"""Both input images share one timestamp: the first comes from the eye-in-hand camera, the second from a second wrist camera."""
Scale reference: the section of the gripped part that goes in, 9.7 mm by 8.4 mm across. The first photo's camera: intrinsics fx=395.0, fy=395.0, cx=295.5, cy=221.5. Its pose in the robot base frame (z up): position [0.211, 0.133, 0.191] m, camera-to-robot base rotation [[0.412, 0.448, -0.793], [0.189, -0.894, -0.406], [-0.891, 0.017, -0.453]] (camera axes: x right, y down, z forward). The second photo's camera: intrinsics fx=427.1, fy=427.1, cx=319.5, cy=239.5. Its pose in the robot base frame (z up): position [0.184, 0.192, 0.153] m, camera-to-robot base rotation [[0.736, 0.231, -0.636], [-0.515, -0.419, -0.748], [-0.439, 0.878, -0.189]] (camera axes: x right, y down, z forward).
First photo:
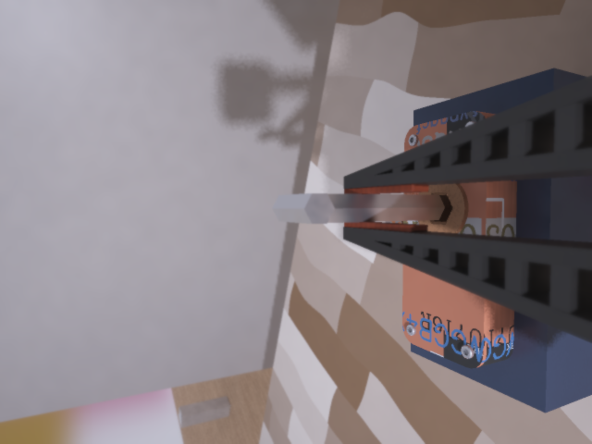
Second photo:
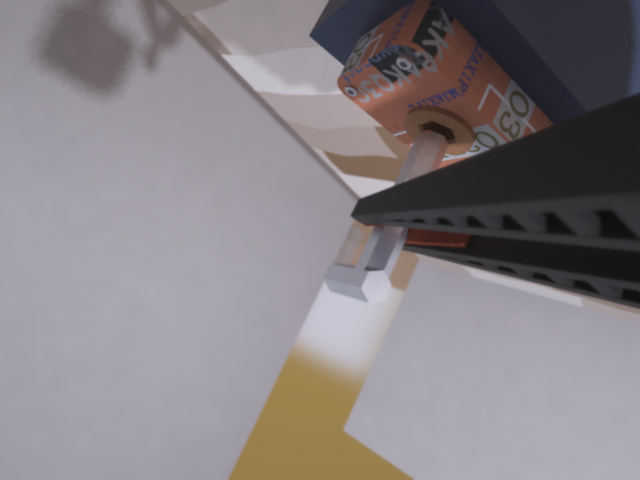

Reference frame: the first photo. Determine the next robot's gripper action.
It's lined up and straight, so push it straight in.
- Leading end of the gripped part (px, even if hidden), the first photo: (434, 207)
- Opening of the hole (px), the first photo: (438, 208)
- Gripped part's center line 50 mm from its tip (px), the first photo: (306, 208)
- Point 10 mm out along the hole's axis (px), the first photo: (416, 208)
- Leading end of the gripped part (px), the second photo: (434, 137)
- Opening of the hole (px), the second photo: (437, 133)
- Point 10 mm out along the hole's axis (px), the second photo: (424, 162)
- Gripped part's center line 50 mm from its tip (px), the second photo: (364, 289)
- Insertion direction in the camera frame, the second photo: [0.44, -0.88, 0.19]
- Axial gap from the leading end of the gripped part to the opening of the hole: 1.7 mm
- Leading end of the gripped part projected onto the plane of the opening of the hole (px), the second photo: (436, 133)
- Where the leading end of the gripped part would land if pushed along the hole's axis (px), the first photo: (438, 207)
